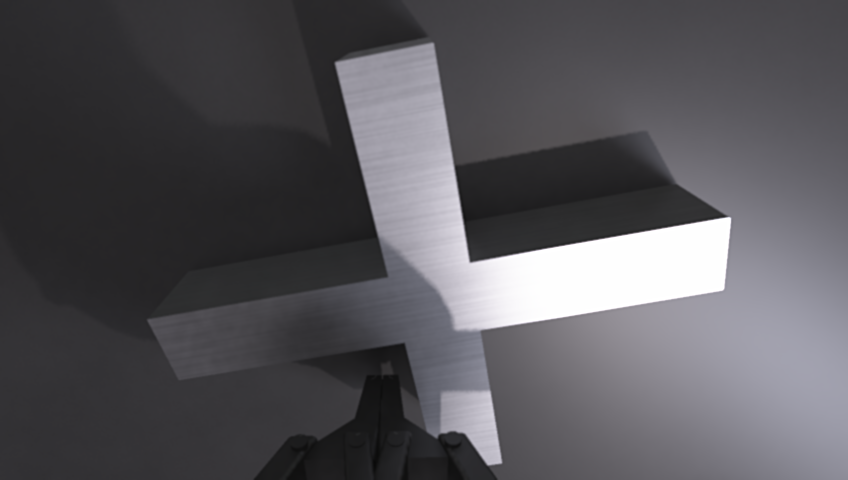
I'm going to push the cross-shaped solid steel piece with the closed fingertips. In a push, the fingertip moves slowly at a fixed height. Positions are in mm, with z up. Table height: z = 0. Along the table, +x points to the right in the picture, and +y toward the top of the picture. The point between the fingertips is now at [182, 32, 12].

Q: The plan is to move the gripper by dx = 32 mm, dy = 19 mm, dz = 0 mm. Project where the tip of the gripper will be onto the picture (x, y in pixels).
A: [482, 354]

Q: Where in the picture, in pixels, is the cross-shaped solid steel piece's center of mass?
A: [433, 279]

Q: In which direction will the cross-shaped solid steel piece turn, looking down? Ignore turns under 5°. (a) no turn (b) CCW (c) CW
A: b
